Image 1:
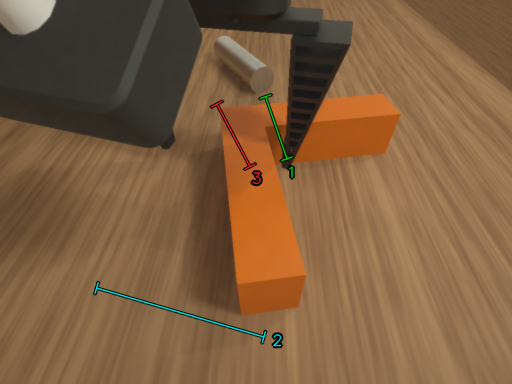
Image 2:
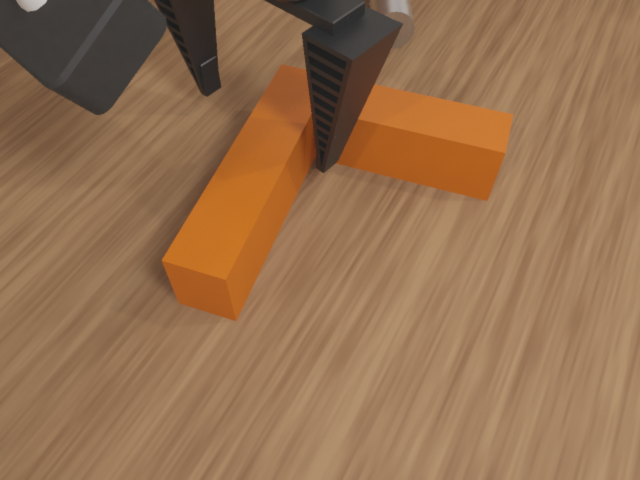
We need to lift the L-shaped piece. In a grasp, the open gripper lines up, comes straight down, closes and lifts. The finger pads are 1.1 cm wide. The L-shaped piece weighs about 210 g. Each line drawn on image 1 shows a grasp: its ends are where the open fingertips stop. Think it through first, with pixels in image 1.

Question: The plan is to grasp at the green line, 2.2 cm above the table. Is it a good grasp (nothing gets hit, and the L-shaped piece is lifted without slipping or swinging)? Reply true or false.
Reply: Open fingertips: (265, 96) and (287, 158)
Way in: clear.
The fingers overlap it by 1.3 cm from their tips.
Width at the pads: 2.8 cm
Once gripped, the pads press on it head-on.
Weight: about 210 g
Center of mass: (285, 161), 3.0 cm horizontally from the middle of where it's gripped
The pads can hold that.
Answer: true
